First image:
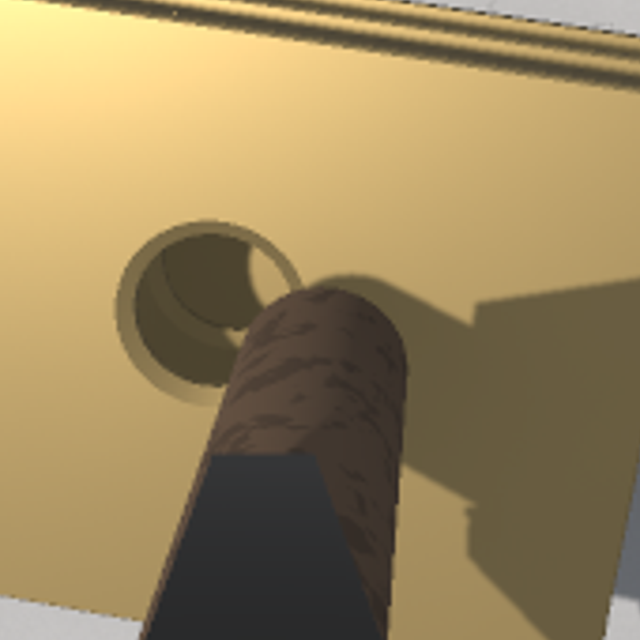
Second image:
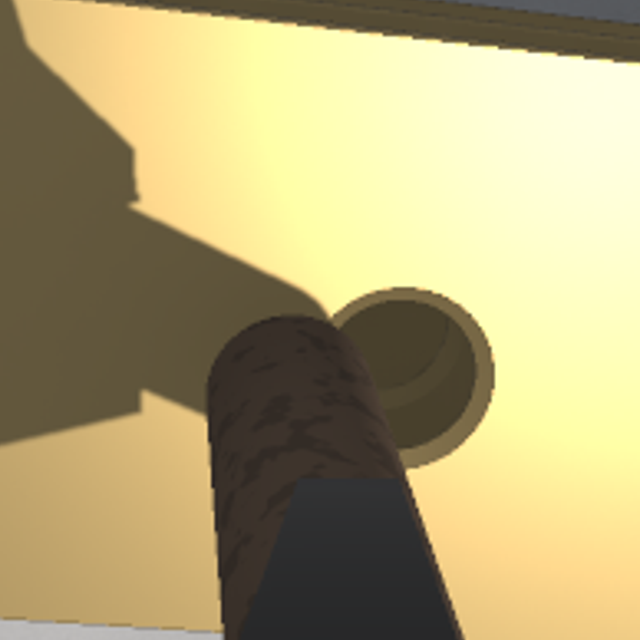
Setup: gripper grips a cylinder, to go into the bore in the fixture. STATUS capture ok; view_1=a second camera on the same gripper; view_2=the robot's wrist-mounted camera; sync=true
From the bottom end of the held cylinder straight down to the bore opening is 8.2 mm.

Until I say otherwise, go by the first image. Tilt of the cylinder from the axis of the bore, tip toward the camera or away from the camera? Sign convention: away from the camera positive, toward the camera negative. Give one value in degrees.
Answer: 0

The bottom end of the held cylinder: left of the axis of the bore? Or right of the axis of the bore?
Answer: Right

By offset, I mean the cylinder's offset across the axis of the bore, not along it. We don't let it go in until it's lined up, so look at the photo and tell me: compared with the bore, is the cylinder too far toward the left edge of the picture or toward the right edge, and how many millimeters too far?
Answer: Toward the right edge, 13 mm

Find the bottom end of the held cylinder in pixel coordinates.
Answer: (323,367)

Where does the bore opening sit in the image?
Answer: (211,315)

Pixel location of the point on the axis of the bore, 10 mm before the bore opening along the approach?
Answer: (197,349)

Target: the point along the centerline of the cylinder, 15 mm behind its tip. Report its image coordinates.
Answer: (310,428)

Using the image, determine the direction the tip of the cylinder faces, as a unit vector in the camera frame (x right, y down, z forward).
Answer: [0.11, -0.20, 0.97]

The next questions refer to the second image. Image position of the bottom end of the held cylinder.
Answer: (289,394)

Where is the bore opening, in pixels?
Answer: (399,379)

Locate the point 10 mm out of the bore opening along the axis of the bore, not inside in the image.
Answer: (413,415)

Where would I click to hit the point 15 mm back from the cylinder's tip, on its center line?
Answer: (302,454)

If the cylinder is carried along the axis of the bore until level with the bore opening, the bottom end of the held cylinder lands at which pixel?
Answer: (283,366)

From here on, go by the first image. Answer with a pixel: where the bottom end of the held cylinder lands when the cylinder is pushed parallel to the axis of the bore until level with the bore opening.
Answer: (329,338)
